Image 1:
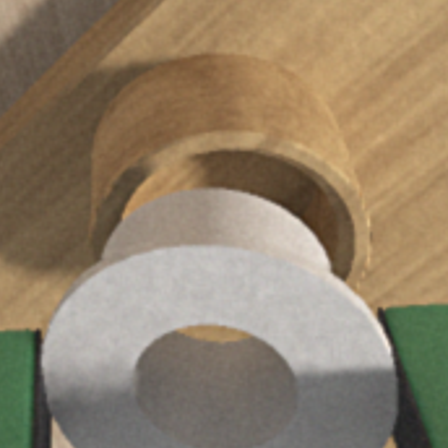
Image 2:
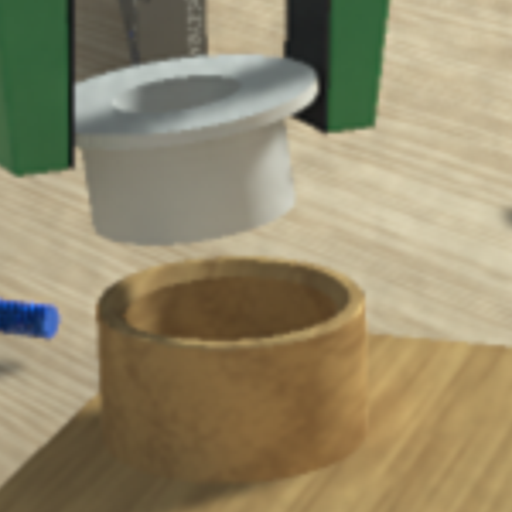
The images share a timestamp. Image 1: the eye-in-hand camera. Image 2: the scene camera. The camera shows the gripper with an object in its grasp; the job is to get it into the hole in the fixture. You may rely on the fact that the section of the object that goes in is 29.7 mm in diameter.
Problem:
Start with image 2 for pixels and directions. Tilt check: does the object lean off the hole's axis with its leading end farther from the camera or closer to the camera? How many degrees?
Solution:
closer, 1°
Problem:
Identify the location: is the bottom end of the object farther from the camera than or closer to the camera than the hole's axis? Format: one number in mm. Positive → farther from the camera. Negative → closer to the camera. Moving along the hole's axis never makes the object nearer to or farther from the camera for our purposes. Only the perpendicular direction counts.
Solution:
3.2
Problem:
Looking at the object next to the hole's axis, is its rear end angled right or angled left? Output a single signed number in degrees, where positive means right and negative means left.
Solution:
-6
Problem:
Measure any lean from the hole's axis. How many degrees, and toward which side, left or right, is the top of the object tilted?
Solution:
6 degrees, left
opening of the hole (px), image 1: (229, 248)
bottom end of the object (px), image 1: (214, 284)
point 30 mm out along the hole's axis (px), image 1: (255, 423)
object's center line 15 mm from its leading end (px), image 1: (214, 370)
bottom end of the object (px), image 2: (194, 211)
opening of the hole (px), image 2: (230, 298)
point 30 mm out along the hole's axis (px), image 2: (223, 100)
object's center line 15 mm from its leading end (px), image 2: (179, 112)
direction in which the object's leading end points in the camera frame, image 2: [0.13, 0.95, 0.27]
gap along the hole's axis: 12.5 mm
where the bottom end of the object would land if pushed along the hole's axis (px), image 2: (197, 292)
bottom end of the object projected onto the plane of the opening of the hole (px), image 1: (206, 221)
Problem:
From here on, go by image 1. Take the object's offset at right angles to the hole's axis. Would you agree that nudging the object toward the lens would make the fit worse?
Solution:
Yes
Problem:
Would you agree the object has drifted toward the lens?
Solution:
Yes
